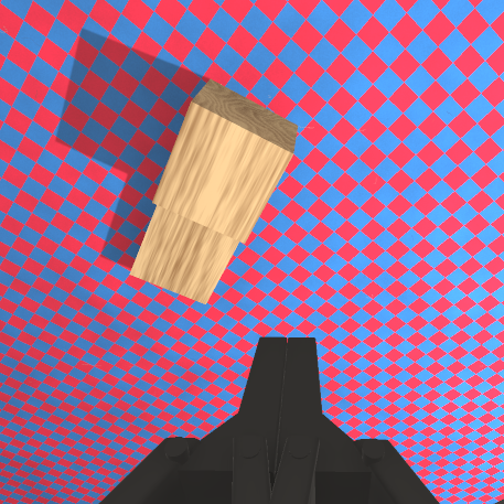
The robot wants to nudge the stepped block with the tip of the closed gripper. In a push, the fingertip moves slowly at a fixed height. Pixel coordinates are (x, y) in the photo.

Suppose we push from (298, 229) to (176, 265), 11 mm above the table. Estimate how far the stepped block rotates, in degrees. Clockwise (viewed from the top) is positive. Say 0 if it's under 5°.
24
